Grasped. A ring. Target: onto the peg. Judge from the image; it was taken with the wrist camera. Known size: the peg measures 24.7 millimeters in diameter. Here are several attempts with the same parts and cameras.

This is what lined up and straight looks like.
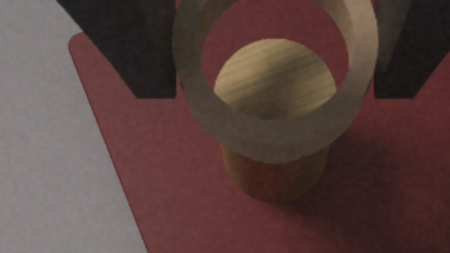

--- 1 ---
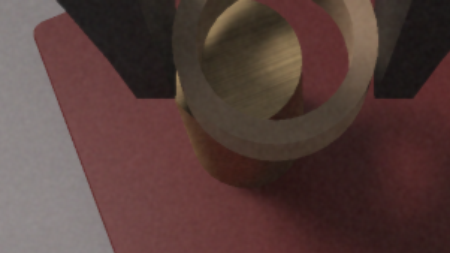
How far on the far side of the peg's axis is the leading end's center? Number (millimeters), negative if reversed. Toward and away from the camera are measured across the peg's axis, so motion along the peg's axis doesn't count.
-3.2
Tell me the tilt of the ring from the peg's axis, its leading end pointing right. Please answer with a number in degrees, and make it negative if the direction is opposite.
-2

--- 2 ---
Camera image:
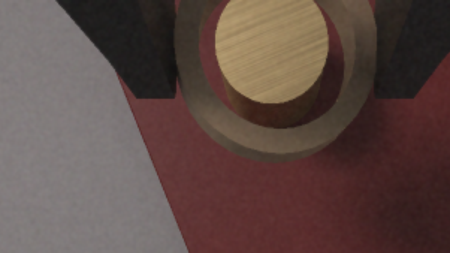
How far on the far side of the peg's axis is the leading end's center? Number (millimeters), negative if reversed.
-12.9
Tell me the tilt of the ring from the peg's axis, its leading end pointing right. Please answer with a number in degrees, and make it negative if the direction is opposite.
-7

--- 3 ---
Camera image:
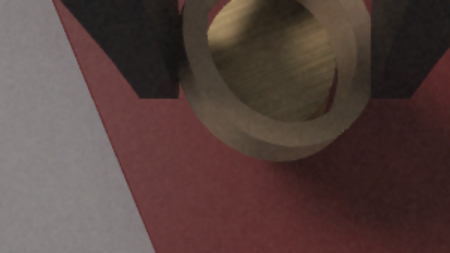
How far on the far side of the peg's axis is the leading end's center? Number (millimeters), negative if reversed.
-2.6
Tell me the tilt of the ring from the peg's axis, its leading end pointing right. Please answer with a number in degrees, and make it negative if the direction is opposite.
-19

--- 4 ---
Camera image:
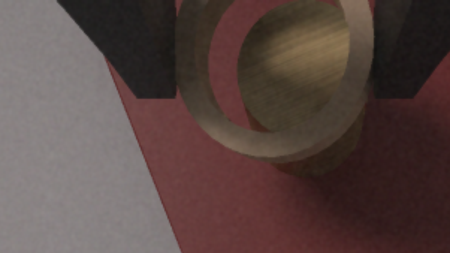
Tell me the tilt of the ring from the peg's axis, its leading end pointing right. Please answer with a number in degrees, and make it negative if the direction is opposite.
+9

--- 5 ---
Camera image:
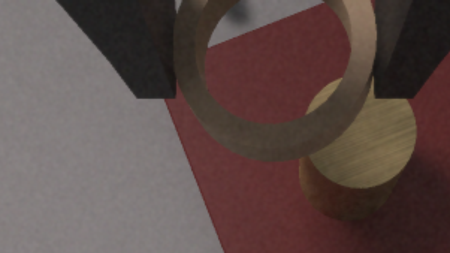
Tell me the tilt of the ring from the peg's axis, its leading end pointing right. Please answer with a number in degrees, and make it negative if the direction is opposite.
+6

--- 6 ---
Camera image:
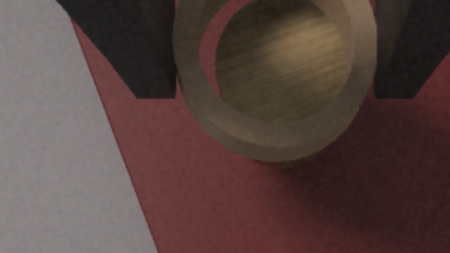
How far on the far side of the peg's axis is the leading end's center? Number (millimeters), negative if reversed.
-1.7
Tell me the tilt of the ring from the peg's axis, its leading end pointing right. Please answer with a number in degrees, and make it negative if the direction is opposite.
-5
